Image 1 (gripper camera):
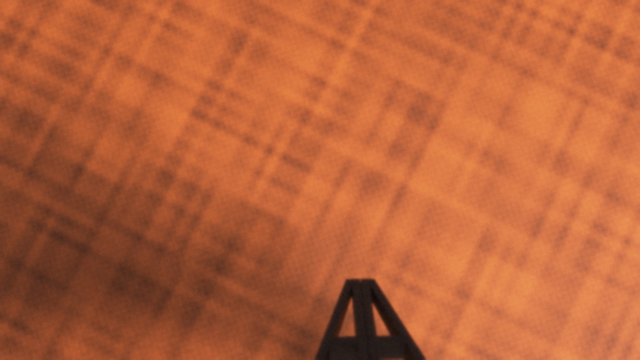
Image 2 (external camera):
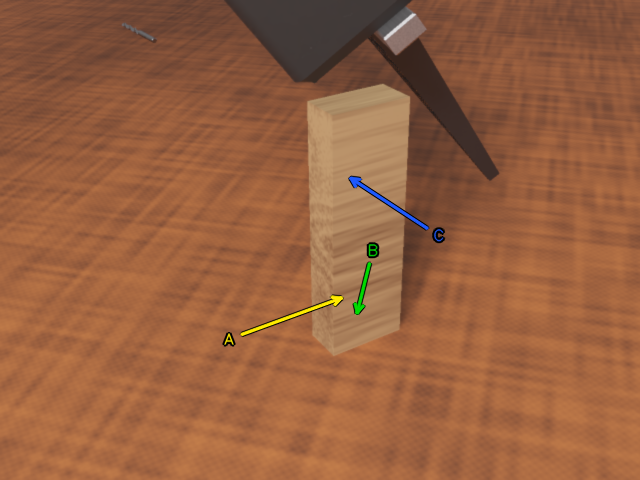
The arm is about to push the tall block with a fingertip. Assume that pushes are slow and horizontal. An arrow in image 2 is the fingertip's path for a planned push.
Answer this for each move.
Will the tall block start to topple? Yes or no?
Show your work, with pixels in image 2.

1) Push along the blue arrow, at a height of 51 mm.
Center of mass: (357, 225)
Path: (426, 228) to (350, 178)
The push is 51 mm up, and the edge of the base is 6 mm past the center of mass.
Tipping takes table friction over about 0.1, and most tables have more.
Answer: Yes
